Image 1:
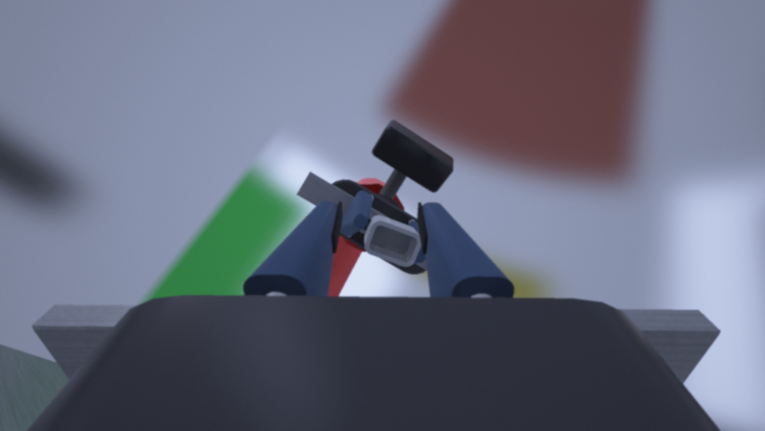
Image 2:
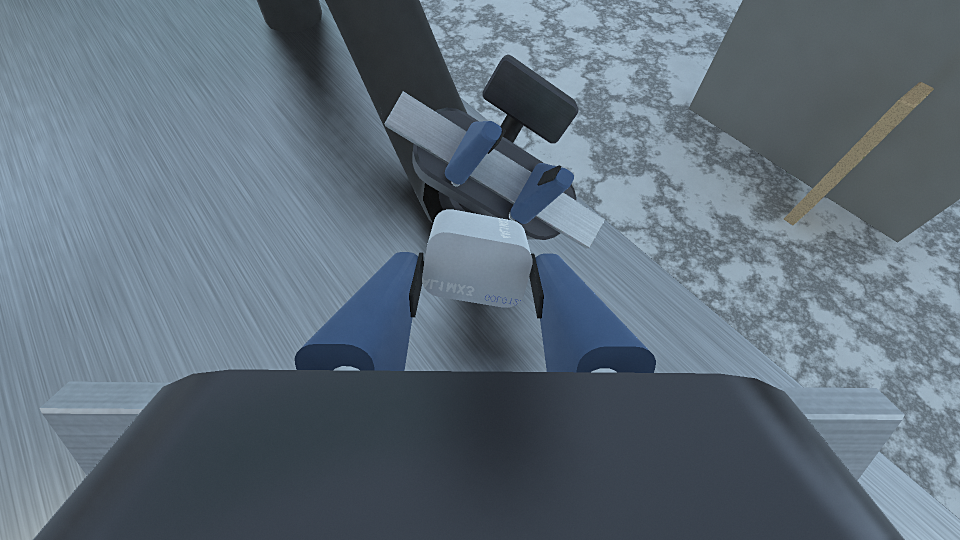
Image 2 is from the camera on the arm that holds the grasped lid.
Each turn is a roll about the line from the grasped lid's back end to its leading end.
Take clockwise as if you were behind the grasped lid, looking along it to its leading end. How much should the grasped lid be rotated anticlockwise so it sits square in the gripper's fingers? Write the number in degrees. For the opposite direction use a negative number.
10.3

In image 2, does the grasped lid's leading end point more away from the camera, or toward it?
Away
